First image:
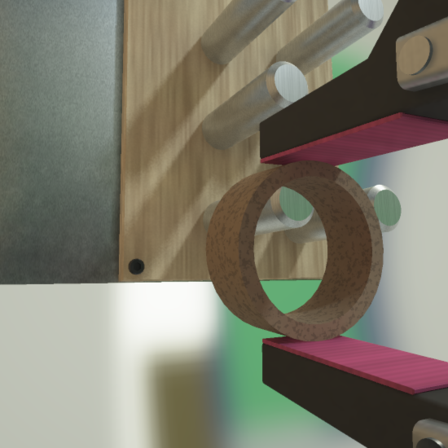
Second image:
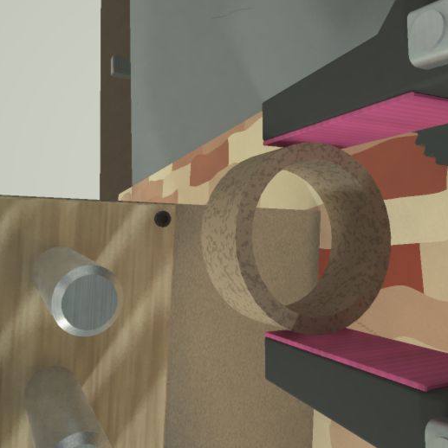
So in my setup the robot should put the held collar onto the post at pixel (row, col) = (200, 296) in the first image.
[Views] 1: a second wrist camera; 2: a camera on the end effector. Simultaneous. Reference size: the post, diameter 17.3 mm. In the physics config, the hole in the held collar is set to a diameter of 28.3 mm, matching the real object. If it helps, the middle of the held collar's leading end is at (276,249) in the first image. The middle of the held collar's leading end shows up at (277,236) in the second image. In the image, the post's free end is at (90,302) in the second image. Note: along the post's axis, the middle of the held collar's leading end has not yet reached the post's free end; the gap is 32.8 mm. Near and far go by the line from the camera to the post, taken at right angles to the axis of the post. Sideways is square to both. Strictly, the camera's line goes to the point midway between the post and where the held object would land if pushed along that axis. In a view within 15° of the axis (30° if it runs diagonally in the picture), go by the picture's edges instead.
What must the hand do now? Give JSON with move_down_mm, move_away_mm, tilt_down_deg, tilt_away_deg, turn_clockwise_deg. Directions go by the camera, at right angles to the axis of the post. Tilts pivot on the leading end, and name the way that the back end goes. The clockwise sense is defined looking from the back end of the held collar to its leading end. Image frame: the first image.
{"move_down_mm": -11.3, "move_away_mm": 33.8, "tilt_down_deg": -4, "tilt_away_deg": 1, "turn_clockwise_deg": 0}
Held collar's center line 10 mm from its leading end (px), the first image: (304,249)
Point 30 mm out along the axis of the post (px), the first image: (365,181)
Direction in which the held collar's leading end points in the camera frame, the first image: [-0.43, 0.09, 0.90]
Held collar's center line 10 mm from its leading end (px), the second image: (306,236)
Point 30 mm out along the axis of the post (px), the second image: (122,333)
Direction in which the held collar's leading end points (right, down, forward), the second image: [-0.43, 0.09, 0.90]
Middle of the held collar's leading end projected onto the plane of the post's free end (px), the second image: (209,228)
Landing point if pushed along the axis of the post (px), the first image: (211,257)

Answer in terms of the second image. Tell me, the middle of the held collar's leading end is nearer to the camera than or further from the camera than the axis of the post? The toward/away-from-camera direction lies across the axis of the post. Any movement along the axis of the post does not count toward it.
Further

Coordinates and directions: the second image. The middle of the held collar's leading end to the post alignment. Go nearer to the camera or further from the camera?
Nearer
